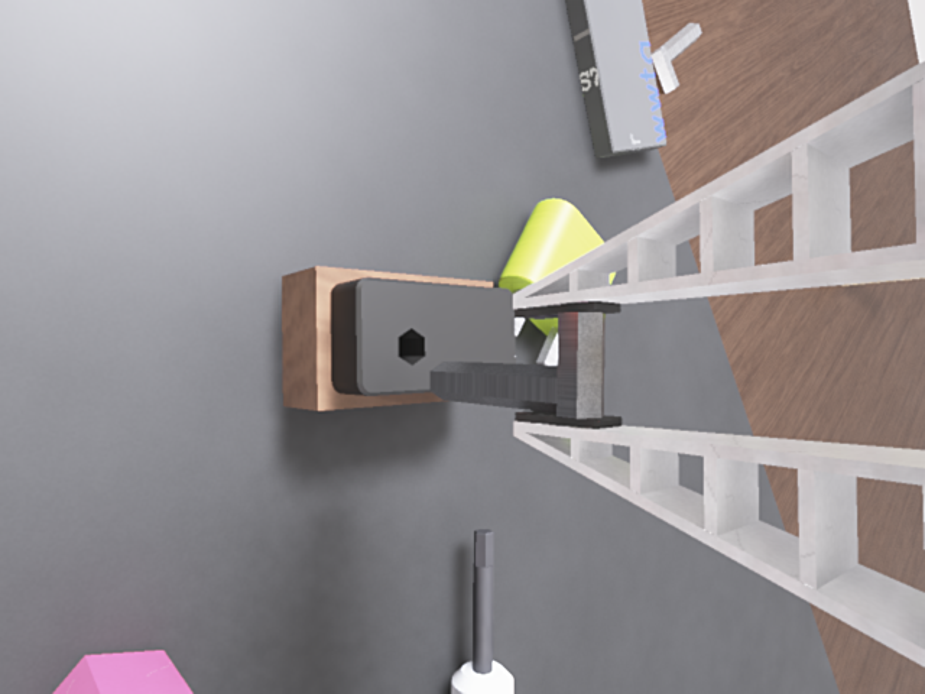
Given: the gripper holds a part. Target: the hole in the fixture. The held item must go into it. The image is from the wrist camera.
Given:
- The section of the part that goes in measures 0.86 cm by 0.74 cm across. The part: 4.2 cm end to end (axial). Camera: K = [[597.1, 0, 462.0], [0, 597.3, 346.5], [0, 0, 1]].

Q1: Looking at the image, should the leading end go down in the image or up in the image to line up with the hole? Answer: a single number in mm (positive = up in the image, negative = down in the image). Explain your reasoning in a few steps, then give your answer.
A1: Leading end at (441,380), hole at (411,346)
Gap along the axis ≈ 11.4 mm
Pushed straight in, it lands at (412,379)
Its miss has a component of 32.8 px down in the image
Scale that way ≈ 4.26 px/mm
Offset = 32.8 / 4.26 = 7.7 mm
So: +7.7
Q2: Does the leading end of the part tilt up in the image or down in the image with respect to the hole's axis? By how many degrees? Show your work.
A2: Leading end at (441,380)
30 mm back along its center line: (545,388)
If it were straight, that would be at (542,383)
The difference has a component of 5.0 px down in the image
At about 5.51 px/mm, that's 5.0 / 5.51 = 0.9 mm
Its rear end leans asin(0.9 / 30) = 2° that way, so its leading end points up in the image
So: 2° up
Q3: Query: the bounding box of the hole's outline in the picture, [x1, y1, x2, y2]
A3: [397, 329, 425, 364]
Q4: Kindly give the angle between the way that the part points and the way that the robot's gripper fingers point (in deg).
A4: 2
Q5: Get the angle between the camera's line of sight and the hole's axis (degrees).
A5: 35
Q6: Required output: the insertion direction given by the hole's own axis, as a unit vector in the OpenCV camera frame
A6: [-0.64, 0.03, 0.77]
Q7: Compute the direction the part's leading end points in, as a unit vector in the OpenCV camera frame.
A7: [-0.65, 0.00, 0.76]
